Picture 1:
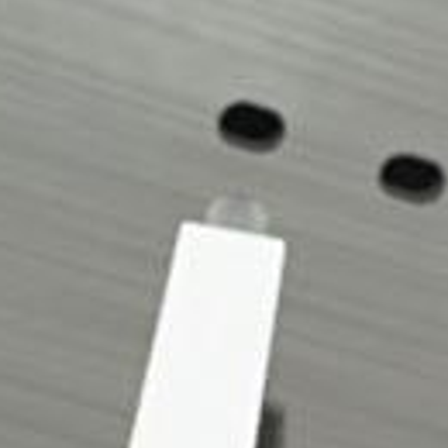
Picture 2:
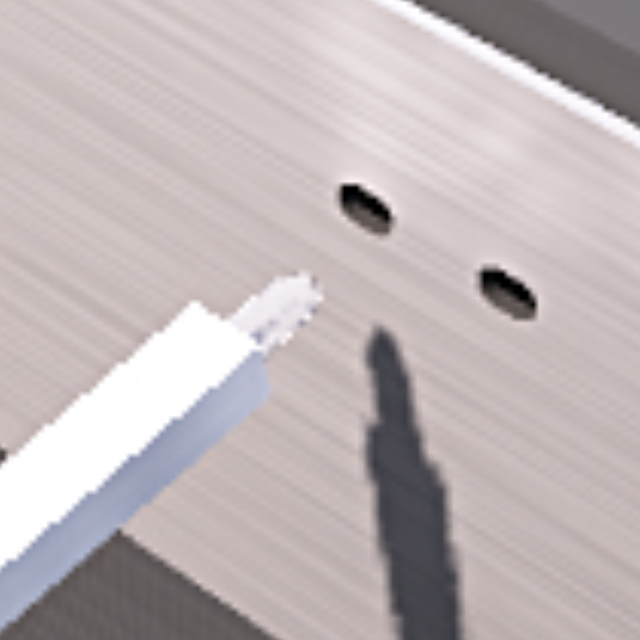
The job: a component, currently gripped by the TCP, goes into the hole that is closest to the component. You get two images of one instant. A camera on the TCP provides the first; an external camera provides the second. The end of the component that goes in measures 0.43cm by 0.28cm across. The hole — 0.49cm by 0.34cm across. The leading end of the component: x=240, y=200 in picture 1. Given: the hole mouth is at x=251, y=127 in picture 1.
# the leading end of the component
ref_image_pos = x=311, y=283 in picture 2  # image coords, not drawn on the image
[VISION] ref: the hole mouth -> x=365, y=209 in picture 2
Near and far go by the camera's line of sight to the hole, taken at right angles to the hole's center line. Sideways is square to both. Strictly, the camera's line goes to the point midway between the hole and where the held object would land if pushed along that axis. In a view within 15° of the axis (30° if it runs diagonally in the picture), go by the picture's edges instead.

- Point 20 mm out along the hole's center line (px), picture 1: x=275, y=239
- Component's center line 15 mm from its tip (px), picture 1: x=217, y=319
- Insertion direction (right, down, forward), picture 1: [-0.04, -0.25, 0.97]
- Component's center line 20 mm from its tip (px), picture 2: x=124, y=442
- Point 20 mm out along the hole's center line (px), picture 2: x=206, y=348
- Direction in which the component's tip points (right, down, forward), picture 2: [0.72, -0.56, 0.42]
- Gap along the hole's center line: 6.3 mm
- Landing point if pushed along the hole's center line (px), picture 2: x=358, y=241
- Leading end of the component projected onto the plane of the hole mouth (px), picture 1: x=234, y=166
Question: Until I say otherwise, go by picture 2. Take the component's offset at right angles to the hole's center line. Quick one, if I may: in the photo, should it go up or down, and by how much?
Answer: Up, 1.5 mm
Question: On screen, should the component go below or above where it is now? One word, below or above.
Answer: above
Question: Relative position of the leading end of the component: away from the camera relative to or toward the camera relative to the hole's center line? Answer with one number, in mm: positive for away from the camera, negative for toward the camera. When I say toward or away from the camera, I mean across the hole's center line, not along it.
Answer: 3.1
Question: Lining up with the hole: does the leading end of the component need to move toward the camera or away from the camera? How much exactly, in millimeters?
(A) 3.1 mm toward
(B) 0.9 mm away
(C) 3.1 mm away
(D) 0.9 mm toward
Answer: A
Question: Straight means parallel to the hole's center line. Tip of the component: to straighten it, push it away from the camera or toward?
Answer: Away
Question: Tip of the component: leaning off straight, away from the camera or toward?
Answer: Toward
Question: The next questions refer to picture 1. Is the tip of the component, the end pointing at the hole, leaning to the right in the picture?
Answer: Yes
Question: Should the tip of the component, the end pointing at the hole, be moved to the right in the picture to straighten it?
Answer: No
